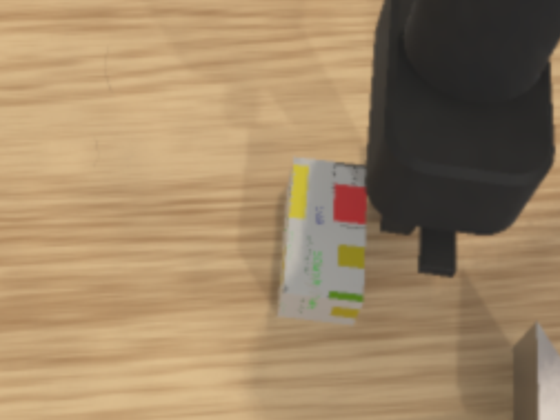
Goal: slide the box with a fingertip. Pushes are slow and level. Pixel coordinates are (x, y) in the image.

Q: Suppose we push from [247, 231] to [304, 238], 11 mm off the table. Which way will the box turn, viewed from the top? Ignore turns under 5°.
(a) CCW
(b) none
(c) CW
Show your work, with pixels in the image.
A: In the image, it goes mostly right.
The center of mass is at [322, 239].
The push's line passes through the center of mass.
Pushing right, through the center of mass, slides it with almost no turn.
Answer: b
